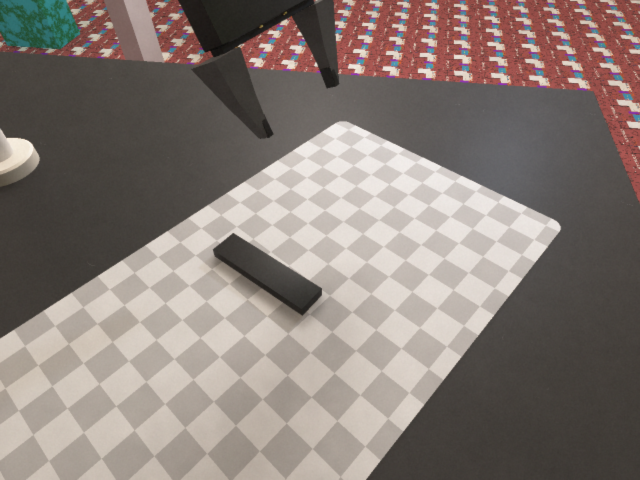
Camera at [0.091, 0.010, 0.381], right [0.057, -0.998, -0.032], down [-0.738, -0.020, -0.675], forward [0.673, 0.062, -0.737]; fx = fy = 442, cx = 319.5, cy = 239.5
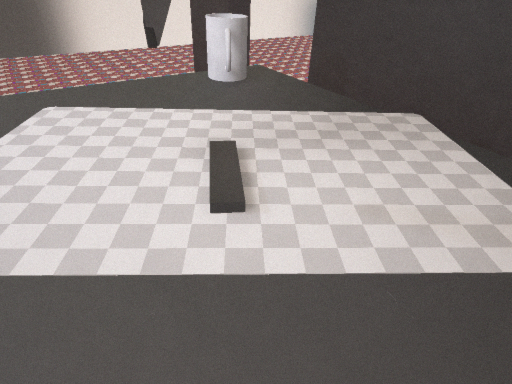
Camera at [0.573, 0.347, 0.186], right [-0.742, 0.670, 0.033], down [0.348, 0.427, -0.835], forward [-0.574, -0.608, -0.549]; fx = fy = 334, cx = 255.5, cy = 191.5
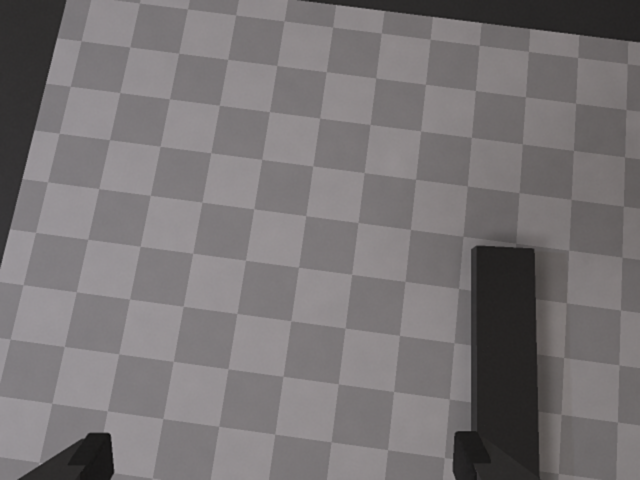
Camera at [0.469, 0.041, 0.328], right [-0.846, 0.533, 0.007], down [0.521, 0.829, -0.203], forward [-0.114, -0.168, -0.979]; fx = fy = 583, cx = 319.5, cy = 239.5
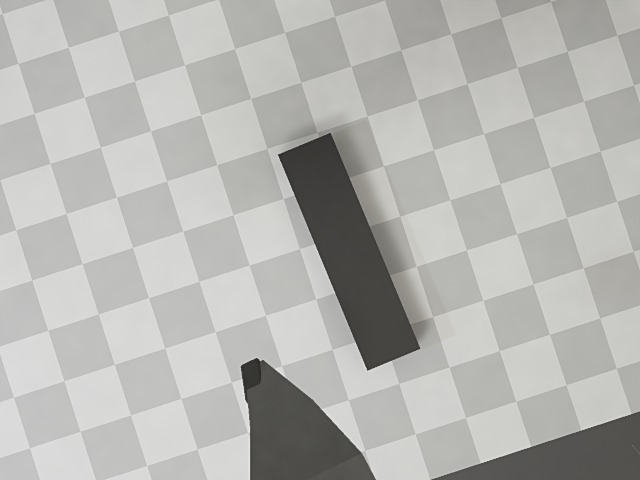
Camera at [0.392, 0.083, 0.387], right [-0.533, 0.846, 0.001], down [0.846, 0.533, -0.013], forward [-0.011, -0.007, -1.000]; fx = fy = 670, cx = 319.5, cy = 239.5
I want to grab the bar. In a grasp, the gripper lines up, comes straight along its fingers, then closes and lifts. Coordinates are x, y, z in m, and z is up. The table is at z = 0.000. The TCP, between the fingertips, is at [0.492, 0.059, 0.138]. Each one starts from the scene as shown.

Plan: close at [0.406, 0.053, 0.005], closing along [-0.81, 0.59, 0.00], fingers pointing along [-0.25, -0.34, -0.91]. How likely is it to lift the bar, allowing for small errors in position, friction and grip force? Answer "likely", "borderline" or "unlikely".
unlikely

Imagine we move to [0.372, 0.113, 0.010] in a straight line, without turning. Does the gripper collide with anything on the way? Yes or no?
No

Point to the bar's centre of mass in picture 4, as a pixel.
[348, 251]

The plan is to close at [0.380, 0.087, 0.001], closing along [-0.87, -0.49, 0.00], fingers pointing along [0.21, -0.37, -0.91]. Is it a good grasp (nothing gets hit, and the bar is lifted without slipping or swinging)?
No.

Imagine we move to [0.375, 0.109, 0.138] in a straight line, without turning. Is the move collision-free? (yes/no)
yes

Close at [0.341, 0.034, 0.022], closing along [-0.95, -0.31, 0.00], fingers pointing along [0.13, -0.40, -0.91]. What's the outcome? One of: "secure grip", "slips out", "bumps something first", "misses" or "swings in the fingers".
misses

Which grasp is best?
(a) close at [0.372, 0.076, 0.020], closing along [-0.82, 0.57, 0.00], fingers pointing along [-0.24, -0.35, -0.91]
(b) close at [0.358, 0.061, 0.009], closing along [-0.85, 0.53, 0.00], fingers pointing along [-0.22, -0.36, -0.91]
(b)

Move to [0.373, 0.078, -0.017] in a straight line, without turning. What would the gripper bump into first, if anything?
The table

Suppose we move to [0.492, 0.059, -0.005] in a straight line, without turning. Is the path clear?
No.

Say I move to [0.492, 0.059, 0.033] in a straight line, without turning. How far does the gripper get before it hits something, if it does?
All the way
